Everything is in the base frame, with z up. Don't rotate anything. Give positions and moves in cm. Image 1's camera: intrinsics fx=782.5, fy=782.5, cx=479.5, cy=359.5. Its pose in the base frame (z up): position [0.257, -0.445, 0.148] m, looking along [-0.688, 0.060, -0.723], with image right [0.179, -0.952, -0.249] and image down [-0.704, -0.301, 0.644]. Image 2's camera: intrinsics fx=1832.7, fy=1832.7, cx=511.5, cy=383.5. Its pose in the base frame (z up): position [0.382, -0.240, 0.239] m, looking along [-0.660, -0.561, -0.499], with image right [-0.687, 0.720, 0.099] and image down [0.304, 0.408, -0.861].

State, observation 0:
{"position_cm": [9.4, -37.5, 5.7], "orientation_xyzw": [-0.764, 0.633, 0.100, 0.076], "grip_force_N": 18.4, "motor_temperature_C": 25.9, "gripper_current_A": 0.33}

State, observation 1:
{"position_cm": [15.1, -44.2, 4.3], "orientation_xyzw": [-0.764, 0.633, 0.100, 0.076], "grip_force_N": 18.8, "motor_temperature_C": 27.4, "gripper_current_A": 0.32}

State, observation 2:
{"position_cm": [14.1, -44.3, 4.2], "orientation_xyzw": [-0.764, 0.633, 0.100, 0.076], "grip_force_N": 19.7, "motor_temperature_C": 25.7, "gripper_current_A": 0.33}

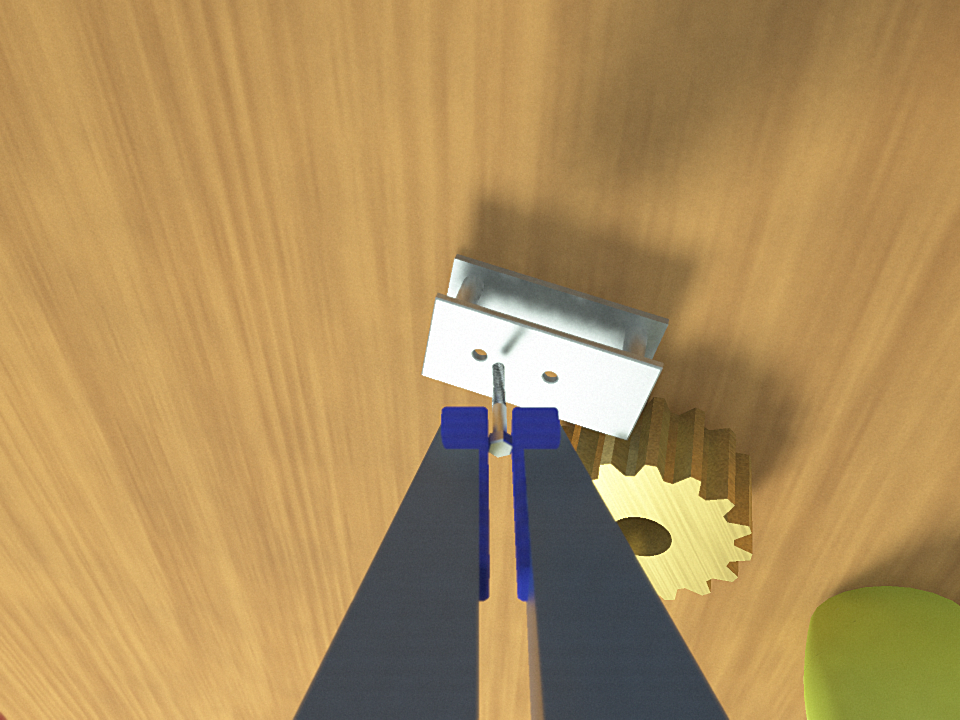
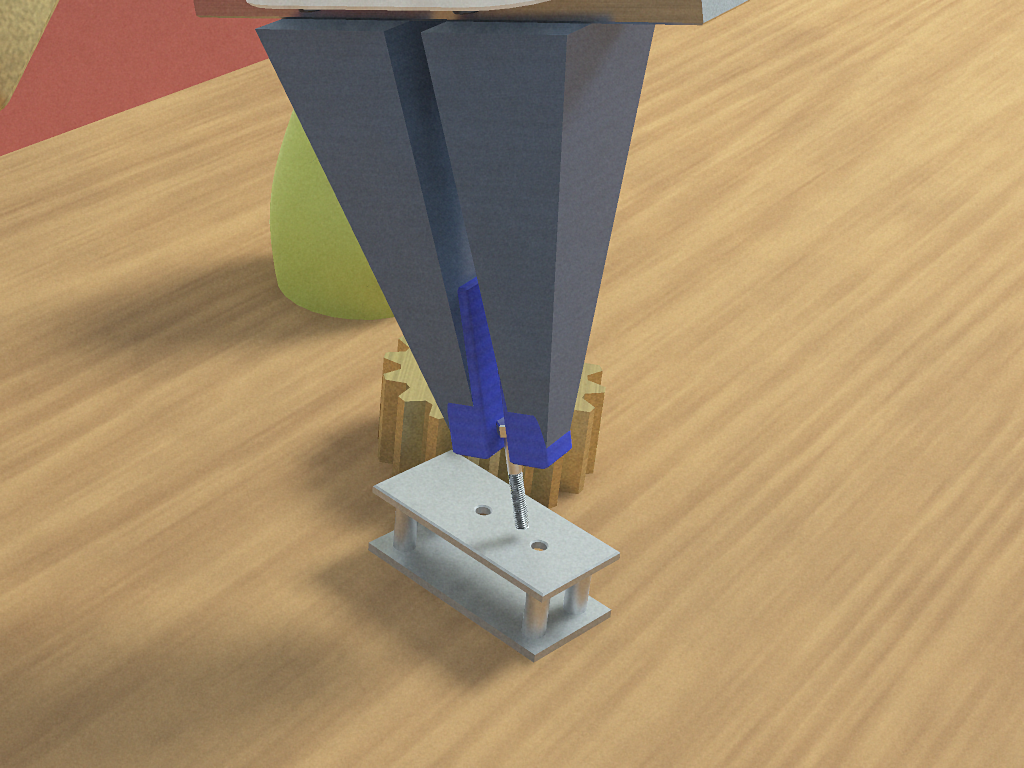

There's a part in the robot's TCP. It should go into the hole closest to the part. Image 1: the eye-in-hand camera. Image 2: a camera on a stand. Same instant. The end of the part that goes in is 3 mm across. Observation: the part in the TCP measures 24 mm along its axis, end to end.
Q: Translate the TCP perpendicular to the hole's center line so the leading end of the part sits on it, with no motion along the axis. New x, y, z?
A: [14.1, -43.8, 4.2]

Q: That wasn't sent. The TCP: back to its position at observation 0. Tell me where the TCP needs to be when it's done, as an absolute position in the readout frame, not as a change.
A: [9.4, -37.5, 5.7]

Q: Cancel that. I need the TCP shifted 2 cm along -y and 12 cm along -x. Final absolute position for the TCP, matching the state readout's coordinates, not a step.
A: [2.1, -46.3, 4.2]
